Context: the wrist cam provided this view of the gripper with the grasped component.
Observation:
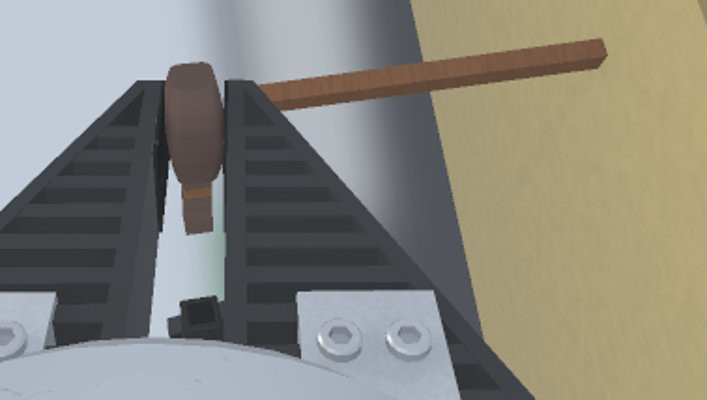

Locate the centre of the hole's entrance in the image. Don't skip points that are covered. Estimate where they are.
(201, 312)
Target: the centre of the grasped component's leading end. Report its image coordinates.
(197, 224)
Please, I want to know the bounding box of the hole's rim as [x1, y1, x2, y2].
[186, 299, 215, 325]
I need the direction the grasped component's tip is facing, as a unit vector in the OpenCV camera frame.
[0.00, 0.84, 0.54]
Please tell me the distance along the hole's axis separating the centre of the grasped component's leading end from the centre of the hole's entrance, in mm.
26.8
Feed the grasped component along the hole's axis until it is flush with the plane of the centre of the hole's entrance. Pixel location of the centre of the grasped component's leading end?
(200, 312)
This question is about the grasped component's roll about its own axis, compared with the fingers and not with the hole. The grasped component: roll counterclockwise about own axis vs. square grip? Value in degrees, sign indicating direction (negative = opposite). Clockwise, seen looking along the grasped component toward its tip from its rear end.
11
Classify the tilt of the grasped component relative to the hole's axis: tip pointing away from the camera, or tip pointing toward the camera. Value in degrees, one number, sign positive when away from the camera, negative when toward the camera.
-4
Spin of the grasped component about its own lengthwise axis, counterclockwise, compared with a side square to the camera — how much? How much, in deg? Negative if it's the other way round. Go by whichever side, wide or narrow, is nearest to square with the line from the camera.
7
